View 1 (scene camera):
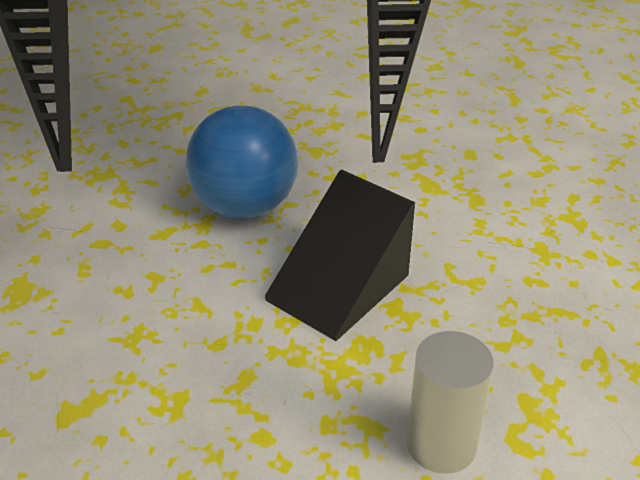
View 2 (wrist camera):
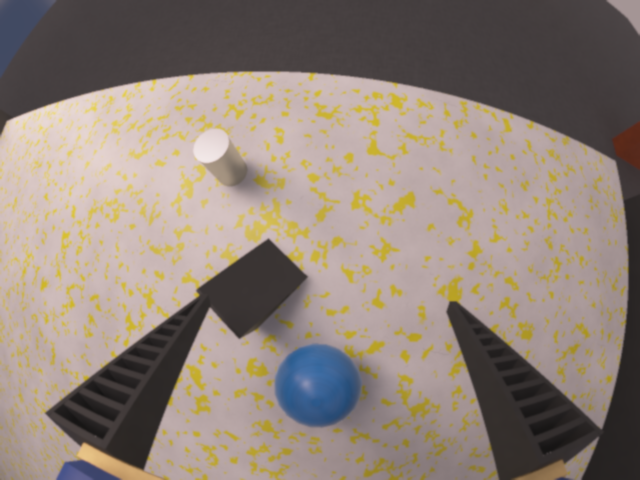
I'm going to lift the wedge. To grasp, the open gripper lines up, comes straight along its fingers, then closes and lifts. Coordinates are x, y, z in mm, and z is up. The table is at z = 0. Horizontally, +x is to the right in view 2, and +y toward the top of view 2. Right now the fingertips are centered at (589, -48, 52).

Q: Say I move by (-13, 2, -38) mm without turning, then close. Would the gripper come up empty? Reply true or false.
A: true

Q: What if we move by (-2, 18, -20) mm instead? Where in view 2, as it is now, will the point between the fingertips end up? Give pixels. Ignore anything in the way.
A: (325, 267)

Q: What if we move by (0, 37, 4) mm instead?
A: (328, 220)

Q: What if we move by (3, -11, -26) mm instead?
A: (334, 324)

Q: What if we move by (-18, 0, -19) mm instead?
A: (293, 304)

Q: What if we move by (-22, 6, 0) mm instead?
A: (277, 292)

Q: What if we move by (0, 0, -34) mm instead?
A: (328, 302)
